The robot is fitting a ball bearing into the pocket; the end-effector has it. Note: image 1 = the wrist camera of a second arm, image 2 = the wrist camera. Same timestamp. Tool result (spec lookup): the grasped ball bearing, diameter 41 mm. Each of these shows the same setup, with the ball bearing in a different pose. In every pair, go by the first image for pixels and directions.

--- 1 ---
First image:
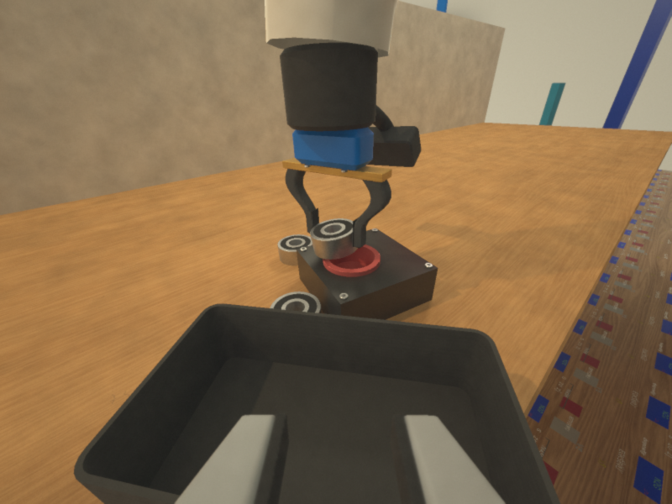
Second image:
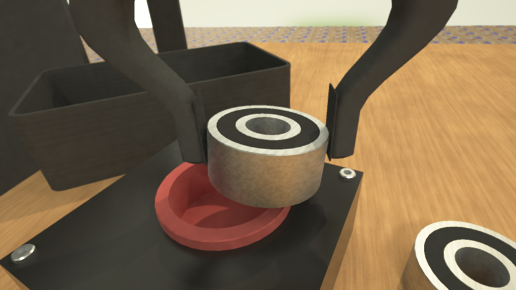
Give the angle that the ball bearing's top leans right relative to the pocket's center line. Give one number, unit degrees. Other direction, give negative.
-7.8
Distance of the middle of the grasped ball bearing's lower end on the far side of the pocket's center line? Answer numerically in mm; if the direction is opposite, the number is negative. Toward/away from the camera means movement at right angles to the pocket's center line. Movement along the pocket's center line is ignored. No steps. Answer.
8
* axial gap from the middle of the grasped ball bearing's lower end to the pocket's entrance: 5 mm

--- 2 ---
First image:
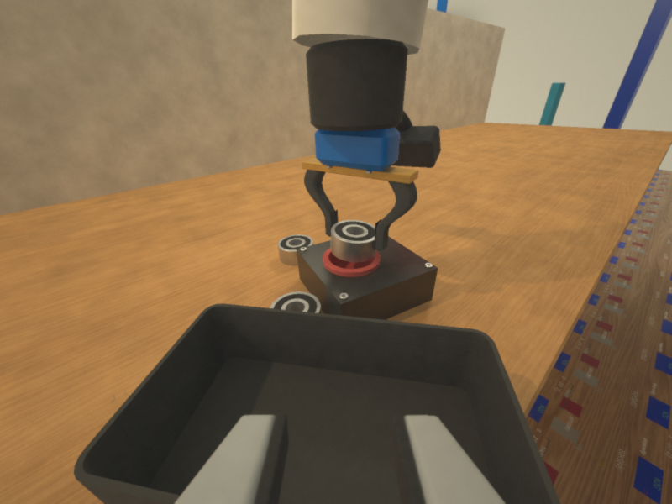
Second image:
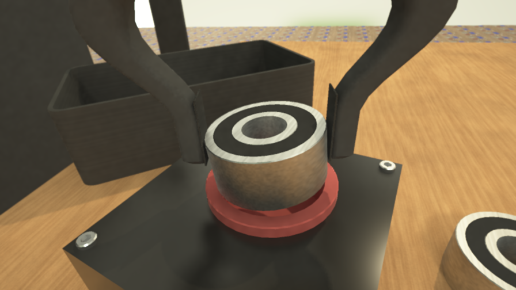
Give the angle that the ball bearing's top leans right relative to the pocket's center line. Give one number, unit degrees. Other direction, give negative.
4.7
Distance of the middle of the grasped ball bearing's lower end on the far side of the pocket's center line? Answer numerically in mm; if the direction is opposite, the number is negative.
3
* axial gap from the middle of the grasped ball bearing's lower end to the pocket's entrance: 6 mm
